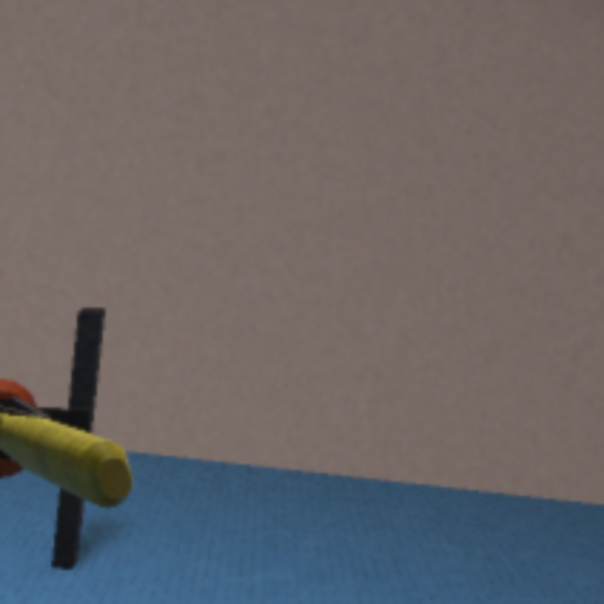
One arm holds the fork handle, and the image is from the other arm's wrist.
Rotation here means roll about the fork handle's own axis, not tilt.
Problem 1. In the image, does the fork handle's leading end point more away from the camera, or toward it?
Toward
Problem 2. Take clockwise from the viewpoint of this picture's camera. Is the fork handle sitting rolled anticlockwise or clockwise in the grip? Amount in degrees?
Anticlockwise, 21°
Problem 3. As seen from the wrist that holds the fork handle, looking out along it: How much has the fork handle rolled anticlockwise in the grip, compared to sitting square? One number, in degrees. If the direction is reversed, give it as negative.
-21
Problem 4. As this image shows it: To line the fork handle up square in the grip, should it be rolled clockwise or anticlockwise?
Clockwise
